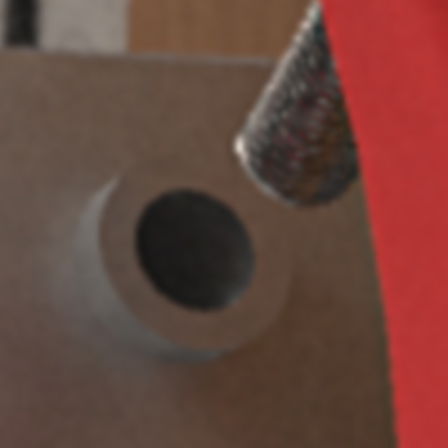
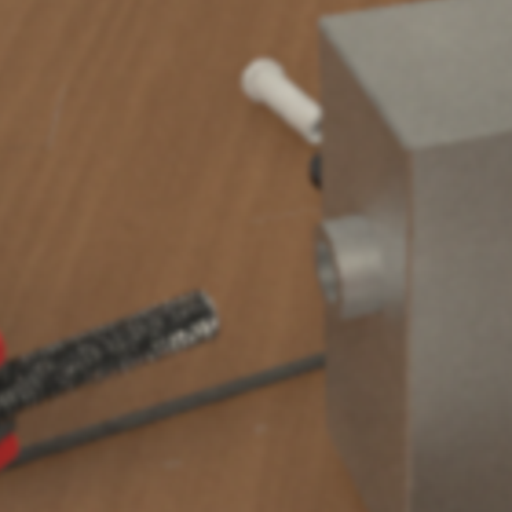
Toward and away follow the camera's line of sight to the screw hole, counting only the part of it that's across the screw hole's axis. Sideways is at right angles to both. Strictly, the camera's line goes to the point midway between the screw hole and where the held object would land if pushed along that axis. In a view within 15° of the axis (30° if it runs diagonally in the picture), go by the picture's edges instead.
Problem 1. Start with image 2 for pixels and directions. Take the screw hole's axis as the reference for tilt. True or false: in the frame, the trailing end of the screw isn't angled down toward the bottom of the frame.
False
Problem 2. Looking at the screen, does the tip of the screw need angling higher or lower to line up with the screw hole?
Lower
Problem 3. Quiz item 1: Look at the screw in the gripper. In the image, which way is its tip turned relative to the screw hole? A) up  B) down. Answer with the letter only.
A
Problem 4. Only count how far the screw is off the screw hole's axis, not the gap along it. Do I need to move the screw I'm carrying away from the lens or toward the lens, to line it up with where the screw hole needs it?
I need to move it away from the lens.
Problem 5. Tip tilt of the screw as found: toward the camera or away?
As found, the tip is tilted 12.0° away from the camera.
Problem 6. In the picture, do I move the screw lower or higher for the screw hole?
Move it higher in the picture.
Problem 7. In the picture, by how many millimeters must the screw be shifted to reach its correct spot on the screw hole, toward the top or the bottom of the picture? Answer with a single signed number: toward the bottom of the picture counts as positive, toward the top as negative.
-2.4 mm
